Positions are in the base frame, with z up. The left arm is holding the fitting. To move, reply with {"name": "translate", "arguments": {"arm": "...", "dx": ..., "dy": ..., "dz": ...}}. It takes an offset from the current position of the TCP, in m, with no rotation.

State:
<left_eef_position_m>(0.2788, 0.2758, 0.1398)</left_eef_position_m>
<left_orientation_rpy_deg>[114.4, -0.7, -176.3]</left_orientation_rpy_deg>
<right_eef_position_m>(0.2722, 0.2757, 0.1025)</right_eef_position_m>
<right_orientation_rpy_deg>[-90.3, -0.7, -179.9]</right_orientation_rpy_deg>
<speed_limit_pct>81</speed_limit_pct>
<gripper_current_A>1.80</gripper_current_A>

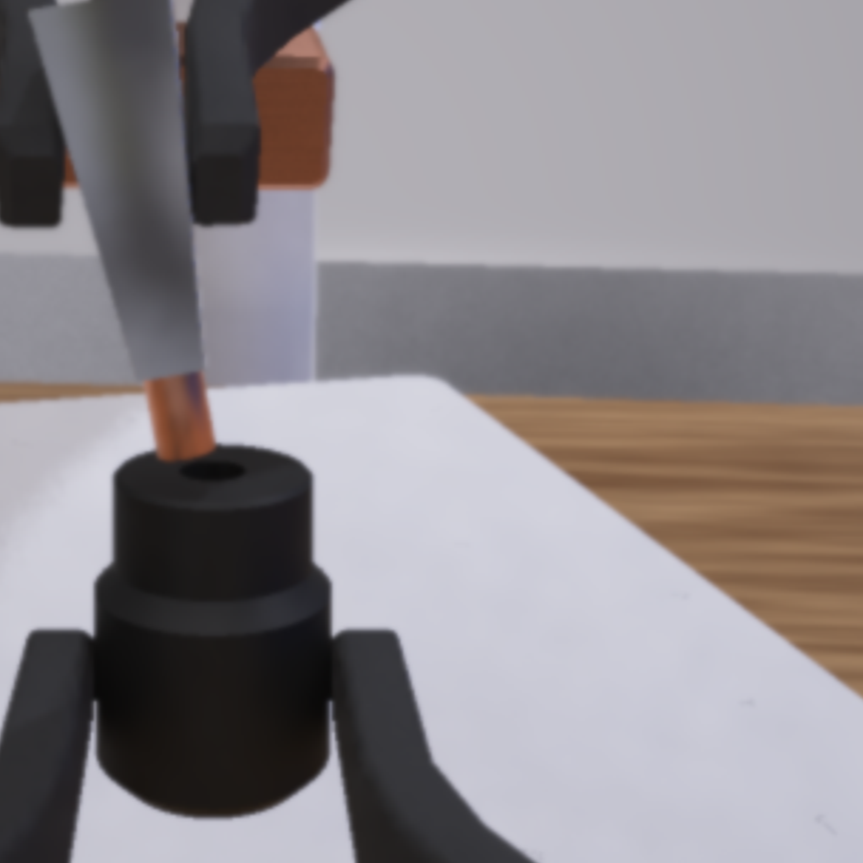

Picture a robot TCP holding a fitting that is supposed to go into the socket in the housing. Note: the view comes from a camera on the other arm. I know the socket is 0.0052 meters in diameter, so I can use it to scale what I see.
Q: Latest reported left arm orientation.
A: [114.4, -0.7, -176.3]
